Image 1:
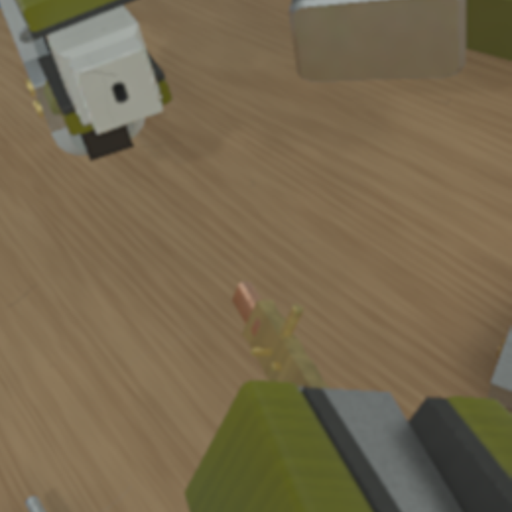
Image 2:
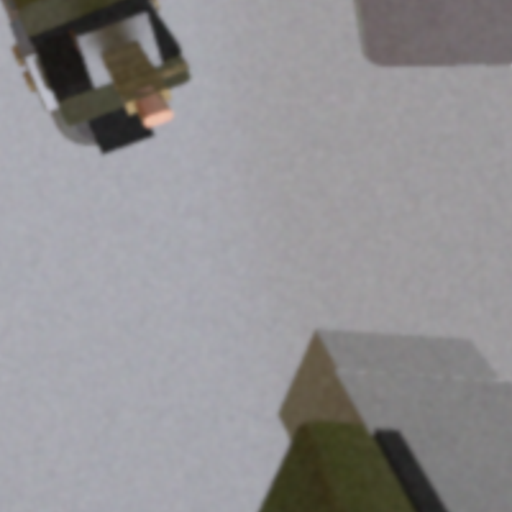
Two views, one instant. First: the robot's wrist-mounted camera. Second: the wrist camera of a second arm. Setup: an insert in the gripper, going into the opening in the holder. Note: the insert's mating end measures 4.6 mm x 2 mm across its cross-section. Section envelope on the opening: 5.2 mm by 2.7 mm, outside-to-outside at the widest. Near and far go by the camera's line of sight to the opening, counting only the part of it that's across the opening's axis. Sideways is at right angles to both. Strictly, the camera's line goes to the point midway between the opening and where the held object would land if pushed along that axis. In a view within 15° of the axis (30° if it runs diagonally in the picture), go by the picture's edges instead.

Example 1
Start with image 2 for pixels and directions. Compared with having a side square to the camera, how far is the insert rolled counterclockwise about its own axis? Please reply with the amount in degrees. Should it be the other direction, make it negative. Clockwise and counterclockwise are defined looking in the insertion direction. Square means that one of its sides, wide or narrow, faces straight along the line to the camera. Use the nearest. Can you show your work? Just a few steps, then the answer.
Across its tip, its midline runs from (143,123) to (173,113)
Square to the camera, that would run from (144,125) to (172,112)
So it's rolled about 9° counterclockwise
=> 9
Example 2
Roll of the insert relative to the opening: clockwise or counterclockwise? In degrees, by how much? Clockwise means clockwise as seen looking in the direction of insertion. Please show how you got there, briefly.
Across its tip, its midline runs from (143,123) to (173,113)
Matched to the opening, that would run from (143,118) to (173,119)
So it's rolled about 27° clockwise
=> Clockwise, 27°
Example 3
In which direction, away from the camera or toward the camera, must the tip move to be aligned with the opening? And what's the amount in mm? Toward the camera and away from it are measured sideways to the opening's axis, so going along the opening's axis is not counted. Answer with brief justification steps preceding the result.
Image 2: tip at (158,118), opening at (368,374)
Image 1: tip at (241,292), opening at (120,92)
Let g be the gap along the axis, d the offset away from image 2's camera, and s the offset to the right in image 2
s ≈ -7.0 mm
In image 2 it looks 42.3 mm out along the axis: 0.8 g - 0.59 d - 0.02 s = 42.3
In image 1 it looks -0.6 mm across the axis (right is positive): -0.69 d + 0.73 s = -0.6
Solving: g = 47.9 mm, d = -6.5 mm
=> Away, 6.5 mm
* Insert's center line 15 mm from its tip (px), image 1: (294,377)
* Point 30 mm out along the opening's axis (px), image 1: (174,178)
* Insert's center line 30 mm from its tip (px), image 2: (106,27)
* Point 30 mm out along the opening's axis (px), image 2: (263,200)
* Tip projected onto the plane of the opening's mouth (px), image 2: (281,361)
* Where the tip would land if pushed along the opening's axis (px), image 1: (139,128)
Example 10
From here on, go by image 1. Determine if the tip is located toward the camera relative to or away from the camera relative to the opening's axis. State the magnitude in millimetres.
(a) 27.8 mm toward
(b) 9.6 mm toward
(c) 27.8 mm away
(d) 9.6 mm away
d
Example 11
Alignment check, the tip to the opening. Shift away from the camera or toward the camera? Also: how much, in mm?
Toward, 9.6 mm
